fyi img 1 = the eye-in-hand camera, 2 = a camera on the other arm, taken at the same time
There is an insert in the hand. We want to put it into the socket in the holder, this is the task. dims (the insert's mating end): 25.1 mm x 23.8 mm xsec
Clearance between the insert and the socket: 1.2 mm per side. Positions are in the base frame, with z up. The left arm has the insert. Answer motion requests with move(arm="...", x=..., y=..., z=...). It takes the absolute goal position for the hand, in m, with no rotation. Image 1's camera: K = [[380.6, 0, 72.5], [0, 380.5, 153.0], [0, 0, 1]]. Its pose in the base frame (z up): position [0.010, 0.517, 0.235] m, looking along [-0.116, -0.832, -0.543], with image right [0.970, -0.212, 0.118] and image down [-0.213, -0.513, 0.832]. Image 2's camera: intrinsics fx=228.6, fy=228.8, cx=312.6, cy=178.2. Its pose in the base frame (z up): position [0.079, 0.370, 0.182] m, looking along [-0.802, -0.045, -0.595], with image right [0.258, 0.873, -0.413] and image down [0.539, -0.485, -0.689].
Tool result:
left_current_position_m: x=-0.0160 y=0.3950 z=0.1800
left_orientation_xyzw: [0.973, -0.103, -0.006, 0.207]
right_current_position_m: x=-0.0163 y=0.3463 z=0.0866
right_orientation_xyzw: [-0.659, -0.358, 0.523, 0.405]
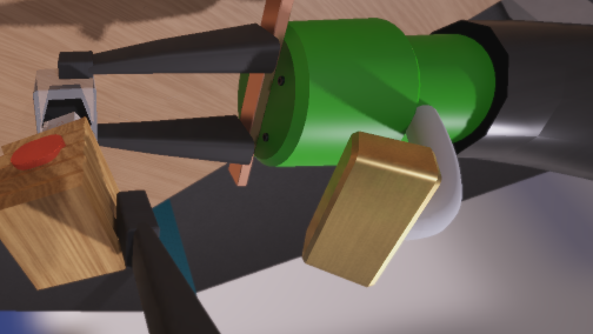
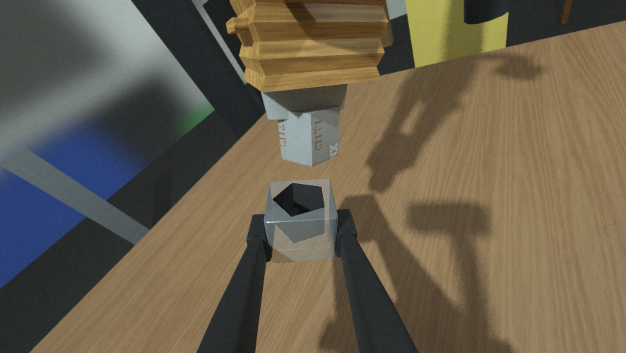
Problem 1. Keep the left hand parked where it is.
move(arm="left", x=-0.0160, y=0.3950, z=0.1800)
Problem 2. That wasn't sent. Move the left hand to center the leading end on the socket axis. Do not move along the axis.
move(arm="left", x=-0.0183, y=0.3902, z=0.1821)
